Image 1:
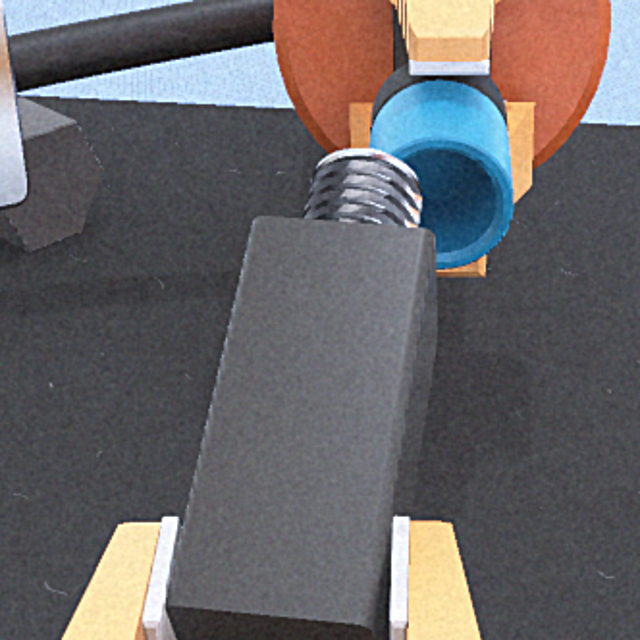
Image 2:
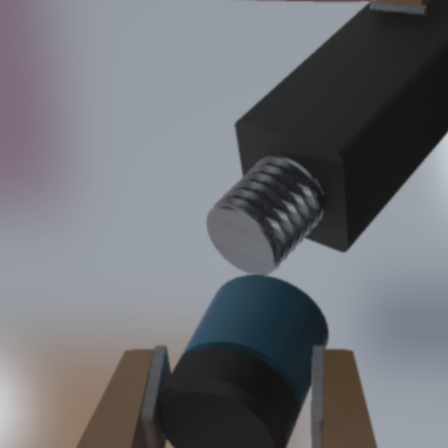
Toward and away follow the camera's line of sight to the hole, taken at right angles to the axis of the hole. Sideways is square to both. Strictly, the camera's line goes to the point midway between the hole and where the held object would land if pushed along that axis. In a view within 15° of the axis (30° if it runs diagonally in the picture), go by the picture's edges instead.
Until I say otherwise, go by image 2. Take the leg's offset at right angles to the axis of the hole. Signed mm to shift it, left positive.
-11.2 mm
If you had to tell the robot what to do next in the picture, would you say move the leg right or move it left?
I'd say move it right.
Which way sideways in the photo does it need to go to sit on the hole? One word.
right
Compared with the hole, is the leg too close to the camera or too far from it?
Too close
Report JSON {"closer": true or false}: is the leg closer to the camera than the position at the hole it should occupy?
{"closer": true}
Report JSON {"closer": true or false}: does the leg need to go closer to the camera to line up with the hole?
{"closer": false}
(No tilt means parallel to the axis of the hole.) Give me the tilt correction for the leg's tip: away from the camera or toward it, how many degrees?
Toward the camera, 14°
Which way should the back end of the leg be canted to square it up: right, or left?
It should be canted left.
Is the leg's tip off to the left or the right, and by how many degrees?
The left, 13°
